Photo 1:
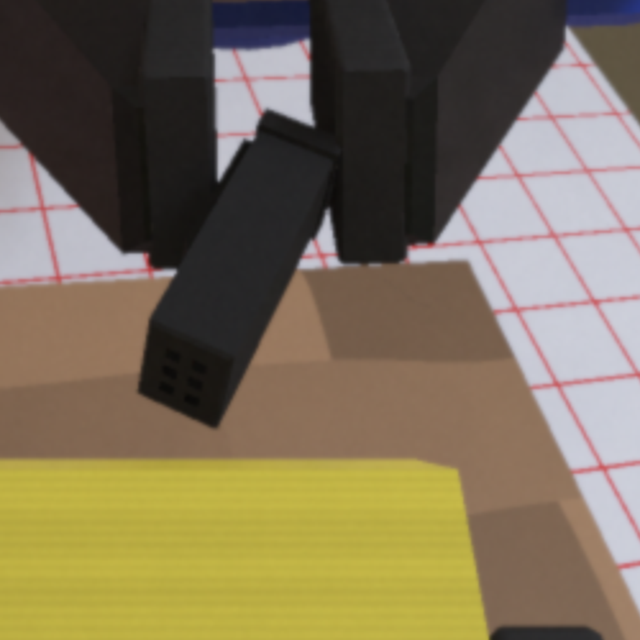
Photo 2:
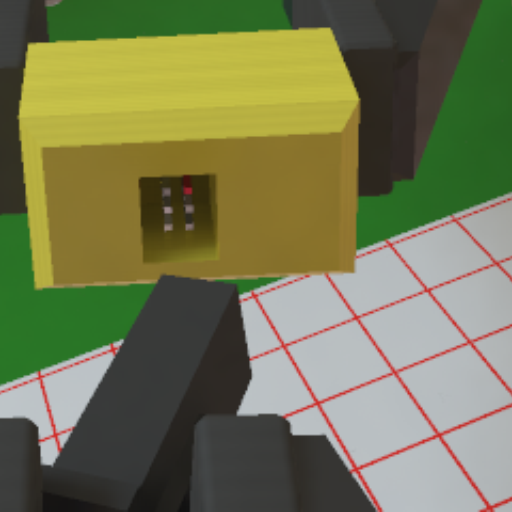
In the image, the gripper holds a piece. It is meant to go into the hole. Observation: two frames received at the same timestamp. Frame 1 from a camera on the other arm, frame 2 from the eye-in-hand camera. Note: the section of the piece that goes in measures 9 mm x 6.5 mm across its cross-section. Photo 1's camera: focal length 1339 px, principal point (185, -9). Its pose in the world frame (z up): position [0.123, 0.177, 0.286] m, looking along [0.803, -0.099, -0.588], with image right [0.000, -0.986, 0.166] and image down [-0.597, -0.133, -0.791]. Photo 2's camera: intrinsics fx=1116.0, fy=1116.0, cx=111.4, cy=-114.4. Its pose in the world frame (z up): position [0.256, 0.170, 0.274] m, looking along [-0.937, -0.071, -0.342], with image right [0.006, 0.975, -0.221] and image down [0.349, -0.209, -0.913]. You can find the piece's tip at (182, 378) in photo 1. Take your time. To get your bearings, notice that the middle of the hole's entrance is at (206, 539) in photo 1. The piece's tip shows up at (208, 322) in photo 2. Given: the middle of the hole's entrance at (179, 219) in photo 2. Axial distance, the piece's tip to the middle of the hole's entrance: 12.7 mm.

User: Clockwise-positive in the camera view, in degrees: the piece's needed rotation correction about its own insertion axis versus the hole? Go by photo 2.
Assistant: 7°
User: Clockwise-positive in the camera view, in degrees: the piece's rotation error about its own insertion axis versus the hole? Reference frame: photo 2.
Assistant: -7°
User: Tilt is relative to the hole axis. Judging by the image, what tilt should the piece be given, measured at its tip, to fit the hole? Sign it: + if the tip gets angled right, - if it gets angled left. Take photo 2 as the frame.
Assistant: -24°
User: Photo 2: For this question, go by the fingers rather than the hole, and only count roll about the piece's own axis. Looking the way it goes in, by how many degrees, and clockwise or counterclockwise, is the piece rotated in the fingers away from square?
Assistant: It's rotated 10° counterclockwise away from square.
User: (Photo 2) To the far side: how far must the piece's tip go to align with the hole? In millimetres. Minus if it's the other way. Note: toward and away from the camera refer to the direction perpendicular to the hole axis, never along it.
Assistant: -1
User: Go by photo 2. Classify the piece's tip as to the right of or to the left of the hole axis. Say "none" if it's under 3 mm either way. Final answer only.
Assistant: none
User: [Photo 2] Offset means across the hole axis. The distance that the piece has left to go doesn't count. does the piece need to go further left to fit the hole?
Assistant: yes
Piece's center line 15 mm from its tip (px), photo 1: (259, 233)
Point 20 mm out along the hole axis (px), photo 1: (203, 291)
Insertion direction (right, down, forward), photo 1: [0.00, 0.60, -0.80]
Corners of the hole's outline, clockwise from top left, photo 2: (138, 177), (216, 173), (218, 260), (143, 263)
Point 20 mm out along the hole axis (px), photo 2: (195, 385)
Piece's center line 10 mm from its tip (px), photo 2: (164, 412)
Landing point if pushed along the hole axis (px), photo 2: (196, 224)
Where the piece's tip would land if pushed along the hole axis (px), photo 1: (182, 545)
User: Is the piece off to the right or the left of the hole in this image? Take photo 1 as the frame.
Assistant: The left
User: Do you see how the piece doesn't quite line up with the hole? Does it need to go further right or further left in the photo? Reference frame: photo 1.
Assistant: It needs to go further right.
